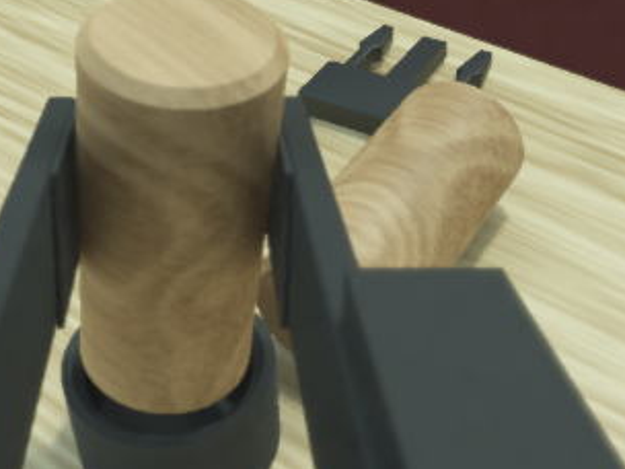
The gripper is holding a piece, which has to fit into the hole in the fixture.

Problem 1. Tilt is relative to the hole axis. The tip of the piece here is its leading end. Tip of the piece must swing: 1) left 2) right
2
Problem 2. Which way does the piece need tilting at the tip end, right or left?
Right
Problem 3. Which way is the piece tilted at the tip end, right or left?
Left
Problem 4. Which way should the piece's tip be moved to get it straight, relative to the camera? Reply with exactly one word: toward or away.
toward
